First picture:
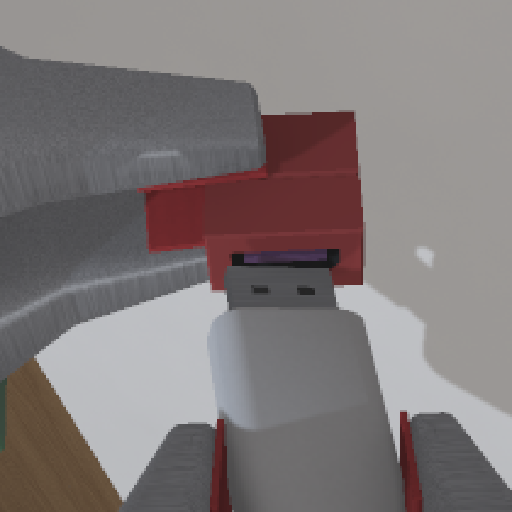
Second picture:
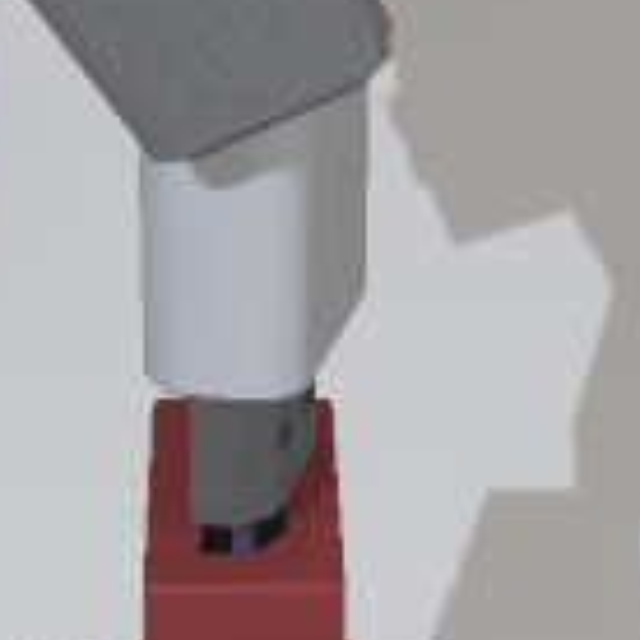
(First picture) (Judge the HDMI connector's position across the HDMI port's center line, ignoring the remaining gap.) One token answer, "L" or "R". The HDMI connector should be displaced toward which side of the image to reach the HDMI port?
R
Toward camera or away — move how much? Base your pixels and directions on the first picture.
1.0 mm toward the camera.
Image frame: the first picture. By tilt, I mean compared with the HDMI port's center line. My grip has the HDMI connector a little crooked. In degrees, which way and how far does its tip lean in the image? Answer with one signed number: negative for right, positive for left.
8°
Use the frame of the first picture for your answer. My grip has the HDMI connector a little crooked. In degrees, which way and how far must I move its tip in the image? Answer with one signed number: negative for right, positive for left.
-8°
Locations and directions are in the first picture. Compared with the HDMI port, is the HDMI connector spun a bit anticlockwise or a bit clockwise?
clockwise
